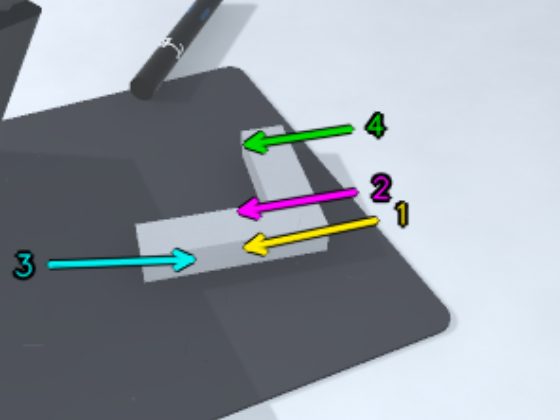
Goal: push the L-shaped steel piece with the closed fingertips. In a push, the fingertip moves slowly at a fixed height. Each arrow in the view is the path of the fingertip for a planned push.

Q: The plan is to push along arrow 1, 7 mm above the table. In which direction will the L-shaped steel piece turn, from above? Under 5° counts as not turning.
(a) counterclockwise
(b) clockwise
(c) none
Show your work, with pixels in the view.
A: The push goes from (375, 220) to (248, 247).
In the view, it goes mostly left.
The center of mass is at (251, 209).
The push's line passes below the center of mass.
Pushing left, below the center of mass, turns it clockwise.
Answer: b
